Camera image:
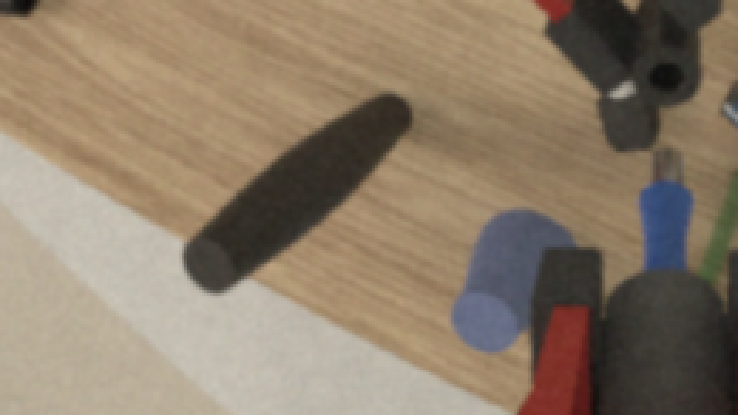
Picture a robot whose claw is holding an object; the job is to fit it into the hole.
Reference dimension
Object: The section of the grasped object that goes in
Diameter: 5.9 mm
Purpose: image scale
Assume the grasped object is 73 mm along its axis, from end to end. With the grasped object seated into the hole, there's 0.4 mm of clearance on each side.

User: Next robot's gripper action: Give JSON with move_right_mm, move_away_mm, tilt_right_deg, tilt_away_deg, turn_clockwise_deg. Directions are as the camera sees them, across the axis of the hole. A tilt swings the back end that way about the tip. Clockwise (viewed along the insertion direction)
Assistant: {"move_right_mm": 0.0, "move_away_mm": 0.0, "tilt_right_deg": 0, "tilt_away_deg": 0, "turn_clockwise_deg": 0}
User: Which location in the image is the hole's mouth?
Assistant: (666, 77)
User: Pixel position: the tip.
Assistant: (666, 160)
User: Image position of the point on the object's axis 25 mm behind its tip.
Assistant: (665, 256)
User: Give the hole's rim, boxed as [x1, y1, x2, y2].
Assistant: [648, 62, 684, 93]
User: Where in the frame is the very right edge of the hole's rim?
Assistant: (684, 77)
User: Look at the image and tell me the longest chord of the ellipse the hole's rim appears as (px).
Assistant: 36
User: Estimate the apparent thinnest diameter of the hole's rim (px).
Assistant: 31
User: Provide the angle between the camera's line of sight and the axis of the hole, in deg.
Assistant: 32
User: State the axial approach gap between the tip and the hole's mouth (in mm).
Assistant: 26.6
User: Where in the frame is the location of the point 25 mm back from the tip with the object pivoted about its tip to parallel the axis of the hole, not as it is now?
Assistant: (665, 256)
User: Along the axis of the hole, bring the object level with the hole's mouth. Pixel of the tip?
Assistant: (666, 77)
